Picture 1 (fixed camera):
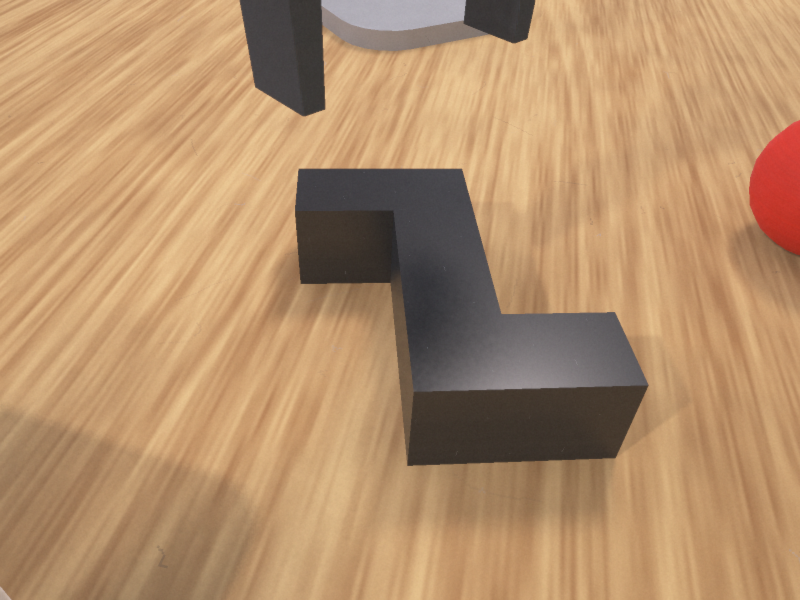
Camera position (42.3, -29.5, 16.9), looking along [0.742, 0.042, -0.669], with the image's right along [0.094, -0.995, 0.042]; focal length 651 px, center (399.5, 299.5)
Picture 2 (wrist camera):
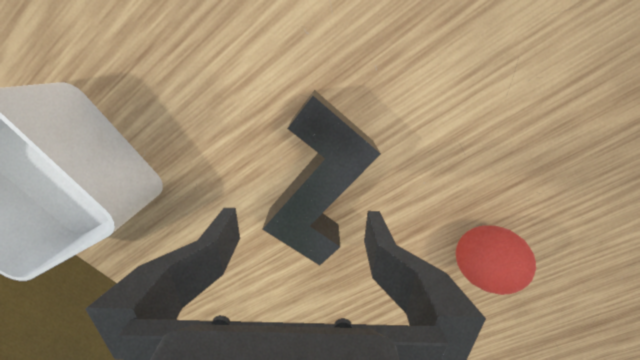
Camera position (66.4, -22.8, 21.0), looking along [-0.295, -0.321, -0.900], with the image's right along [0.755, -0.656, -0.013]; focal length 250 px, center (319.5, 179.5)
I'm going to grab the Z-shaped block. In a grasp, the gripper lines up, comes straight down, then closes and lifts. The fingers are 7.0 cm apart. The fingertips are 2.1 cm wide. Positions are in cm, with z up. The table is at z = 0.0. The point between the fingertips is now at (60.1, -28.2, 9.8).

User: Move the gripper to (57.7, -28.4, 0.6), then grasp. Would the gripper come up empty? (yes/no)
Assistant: yes
